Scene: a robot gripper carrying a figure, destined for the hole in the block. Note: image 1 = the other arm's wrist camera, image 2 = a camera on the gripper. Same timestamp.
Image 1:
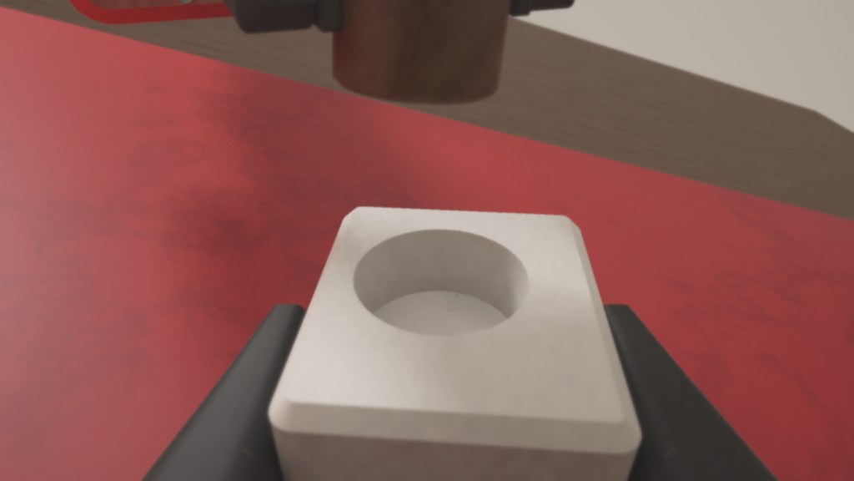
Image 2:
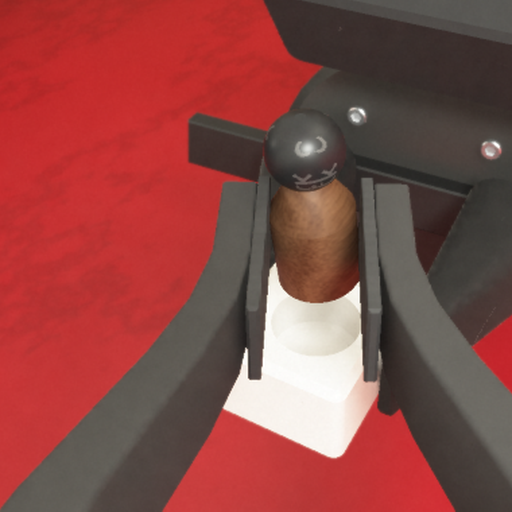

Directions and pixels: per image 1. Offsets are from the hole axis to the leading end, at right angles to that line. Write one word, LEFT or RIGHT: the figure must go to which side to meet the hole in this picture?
RIGHT
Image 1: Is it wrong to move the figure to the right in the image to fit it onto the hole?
No
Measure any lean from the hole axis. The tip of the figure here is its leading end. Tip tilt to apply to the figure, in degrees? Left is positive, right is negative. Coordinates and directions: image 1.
-4.2°
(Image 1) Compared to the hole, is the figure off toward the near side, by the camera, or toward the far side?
Toward the far side, 5 mm.
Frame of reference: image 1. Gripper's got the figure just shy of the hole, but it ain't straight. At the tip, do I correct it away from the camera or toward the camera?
Away
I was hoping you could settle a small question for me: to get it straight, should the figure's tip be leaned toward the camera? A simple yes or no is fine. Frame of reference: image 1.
No
